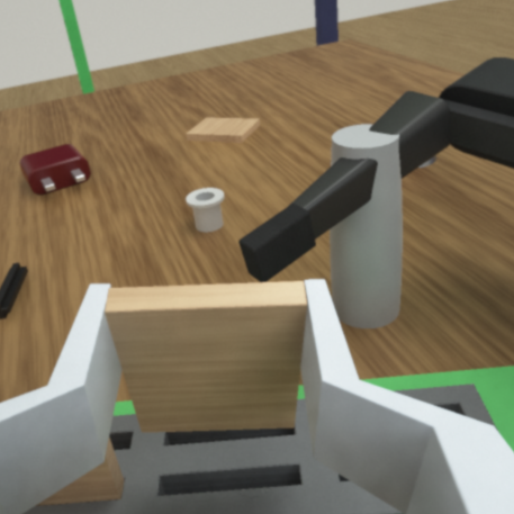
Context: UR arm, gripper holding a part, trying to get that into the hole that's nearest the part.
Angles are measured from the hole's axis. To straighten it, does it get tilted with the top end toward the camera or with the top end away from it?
Top away

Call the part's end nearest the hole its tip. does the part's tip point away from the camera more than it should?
yes

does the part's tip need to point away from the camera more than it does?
no

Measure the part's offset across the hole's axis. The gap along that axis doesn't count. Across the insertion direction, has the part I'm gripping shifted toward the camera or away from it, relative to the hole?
It has shifted away from the camera.

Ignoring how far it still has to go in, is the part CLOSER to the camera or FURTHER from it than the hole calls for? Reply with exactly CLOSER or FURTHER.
FURTHER

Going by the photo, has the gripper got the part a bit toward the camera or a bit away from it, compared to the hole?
A bit away from the camera, 2 mm.

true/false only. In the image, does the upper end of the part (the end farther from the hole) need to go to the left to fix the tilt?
true
